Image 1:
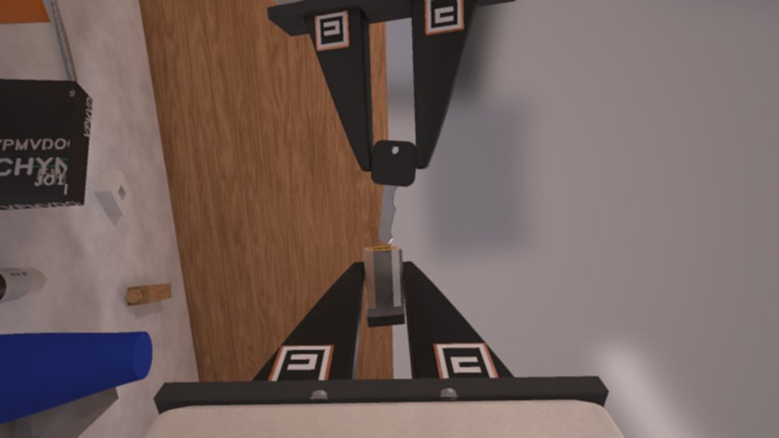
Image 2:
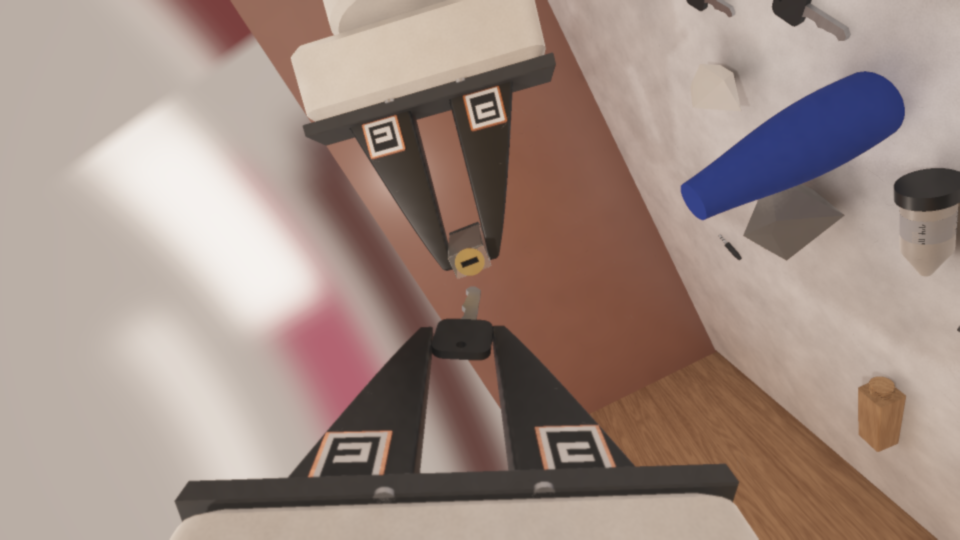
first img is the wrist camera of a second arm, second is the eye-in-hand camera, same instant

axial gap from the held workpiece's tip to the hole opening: 0.4 mm
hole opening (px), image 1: [382, 248]
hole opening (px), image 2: [469, 262]
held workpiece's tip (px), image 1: [386, 243]
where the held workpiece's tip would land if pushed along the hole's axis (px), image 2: [473, 288]
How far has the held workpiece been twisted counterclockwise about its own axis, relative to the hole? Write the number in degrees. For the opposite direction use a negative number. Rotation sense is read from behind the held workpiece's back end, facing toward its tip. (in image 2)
-22
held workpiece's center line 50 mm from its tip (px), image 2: [460, 351]
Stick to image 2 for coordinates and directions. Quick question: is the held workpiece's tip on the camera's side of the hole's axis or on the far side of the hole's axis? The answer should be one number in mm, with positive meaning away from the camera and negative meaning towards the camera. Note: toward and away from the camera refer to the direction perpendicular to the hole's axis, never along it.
14.0
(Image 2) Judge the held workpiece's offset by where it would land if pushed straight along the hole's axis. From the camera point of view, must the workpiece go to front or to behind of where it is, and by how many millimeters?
To front, 14.0 mm
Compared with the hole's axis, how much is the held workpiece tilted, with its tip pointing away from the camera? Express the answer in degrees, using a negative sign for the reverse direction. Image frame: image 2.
-1
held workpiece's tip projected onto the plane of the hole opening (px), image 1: [386, 244]
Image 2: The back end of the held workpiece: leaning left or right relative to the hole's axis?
left
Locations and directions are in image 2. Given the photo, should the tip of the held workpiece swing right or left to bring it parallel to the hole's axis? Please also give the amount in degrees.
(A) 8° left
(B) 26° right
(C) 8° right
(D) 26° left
A
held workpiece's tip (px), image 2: [473, 289]
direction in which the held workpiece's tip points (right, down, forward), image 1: [-0.10, 0.99, 0.07]
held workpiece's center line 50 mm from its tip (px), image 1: [395, 146]
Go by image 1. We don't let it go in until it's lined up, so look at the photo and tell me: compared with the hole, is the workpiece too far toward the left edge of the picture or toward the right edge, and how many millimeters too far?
Toward the right edge, 2.2 mm
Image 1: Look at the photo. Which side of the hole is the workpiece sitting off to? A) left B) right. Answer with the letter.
B
